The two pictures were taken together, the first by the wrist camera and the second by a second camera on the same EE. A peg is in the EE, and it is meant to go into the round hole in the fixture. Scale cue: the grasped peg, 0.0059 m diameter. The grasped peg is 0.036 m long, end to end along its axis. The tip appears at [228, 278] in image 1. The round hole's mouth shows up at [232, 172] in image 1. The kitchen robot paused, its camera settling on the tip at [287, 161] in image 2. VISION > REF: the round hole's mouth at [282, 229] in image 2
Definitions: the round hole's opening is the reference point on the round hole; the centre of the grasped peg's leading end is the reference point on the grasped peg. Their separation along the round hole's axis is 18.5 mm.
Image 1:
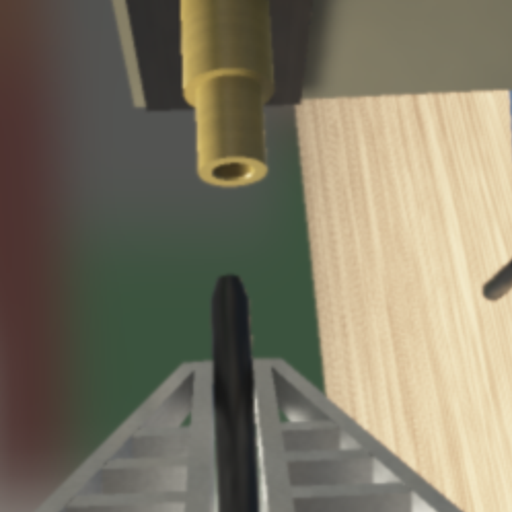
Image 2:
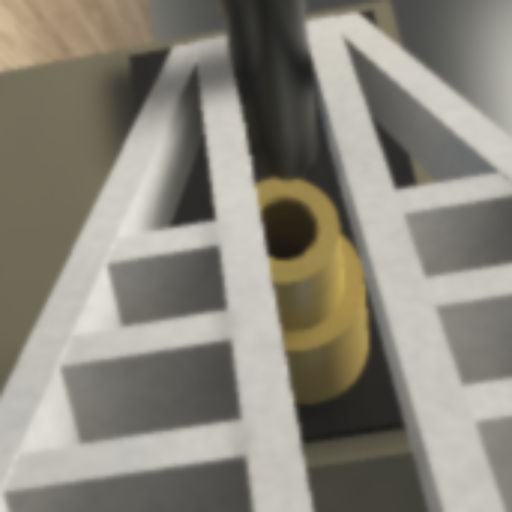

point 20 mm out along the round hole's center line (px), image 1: [238, 291]
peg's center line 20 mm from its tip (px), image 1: [234, 408]
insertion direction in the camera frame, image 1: [-0.04, -0.94, 0.33]
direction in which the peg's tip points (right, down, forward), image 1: [-0.04, -0.94, 0.33]
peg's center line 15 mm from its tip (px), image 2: [274, 80]
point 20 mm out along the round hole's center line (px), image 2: [266, 140]
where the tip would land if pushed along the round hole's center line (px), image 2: [299, 241]
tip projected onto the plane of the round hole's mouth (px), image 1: [224, 168]
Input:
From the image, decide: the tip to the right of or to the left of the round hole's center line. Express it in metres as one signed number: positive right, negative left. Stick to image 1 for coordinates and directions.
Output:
-0.0014
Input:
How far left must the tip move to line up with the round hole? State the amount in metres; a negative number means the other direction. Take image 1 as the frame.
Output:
-0.0014
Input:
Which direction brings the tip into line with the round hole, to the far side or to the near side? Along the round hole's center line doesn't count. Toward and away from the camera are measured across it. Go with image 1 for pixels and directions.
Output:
far side
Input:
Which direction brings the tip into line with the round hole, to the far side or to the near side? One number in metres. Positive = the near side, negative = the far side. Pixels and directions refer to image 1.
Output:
-0.0016
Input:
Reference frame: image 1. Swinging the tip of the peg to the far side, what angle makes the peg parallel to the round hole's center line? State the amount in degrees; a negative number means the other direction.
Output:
0
